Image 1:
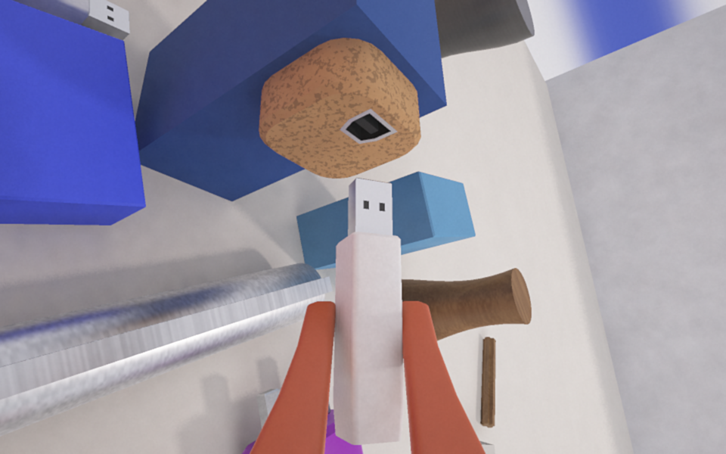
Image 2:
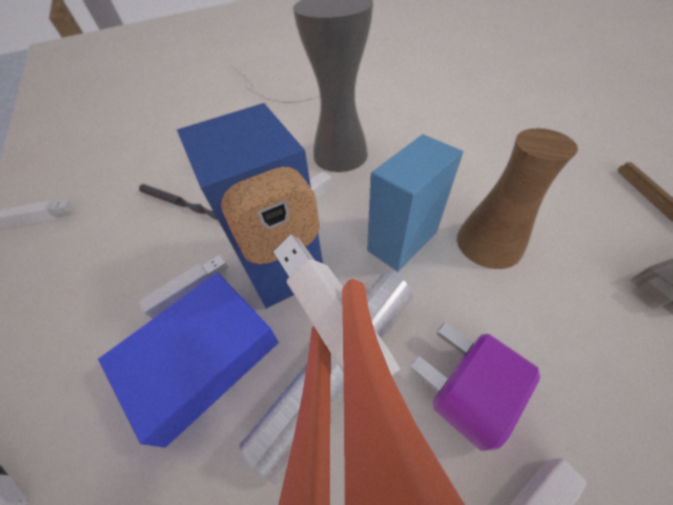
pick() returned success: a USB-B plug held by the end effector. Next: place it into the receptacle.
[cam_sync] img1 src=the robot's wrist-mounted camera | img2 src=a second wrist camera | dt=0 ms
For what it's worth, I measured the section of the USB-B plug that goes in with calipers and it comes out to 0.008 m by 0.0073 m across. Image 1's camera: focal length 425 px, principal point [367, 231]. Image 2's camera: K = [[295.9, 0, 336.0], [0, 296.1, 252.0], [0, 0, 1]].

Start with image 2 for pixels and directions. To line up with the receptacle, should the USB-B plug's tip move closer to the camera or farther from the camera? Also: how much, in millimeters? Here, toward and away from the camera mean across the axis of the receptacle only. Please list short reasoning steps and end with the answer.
Image 2: tip at [288, 245], receptacle at [274, 215]
Image 1: tip at [367, 185], receptacle at [366, 128]
Let g be the gap along the axis, d the offset away from image 2's camera, and s the offset to the right in image 2
s ≈ -1.2 mm
In image 2 it looks 10.4 mm out along the axis: 0.7 g + 0.71 d + 0.01 s = 10.4
In image 1 it looks -0.3 mm across the axis (right is positive): -0.71 d + 0.7 s = -0.3
Solving: g = 15.6 mm, d = -0.8 mm
Final answer: 0.8 mm farther
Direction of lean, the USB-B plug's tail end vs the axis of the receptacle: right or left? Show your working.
Tip at [288, 245]
30 mm back along its center line: [339, 320]
If it were straight, that would be at [332, 320]
The difference has a component of 5.7 px right
At about 3.68 px/mm, that's 5.7 / 3.68 = 1.5 mm
Its tail end leans asin(1.5 / 30) = 3° that way, so its tip points left
Final answer: Right
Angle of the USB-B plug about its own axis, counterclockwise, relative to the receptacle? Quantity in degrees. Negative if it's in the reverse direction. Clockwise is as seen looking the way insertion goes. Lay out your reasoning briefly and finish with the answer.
Across its tip, its midline runs from [280, 253] to [297, 237]
Matched to the receptacle, that would run from [277, 251] to [299, 239]
So it's rolled about 31° counterclockwise
Final answer: 31
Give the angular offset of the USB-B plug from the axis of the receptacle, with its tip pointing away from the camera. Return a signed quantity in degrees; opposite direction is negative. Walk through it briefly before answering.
If it were straight, the USB-B plug would be seen about 51° from end-on
It's seen about 56° from end-on
Its tail end leans 56 - 51 = 5° farther from the camera, so its tip points closer to the camera
Final answer: -5
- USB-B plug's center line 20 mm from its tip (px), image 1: [367, 278]
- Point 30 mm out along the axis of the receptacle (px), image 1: [371, 252]
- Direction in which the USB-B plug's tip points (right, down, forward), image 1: [0.00, -0.96, 0.27]
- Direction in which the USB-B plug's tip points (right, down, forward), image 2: [-0.54, -0.70, 0.46]
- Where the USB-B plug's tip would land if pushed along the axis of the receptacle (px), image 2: [271, 216]
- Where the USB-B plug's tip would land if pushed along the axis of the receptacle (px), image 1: [365, 125]
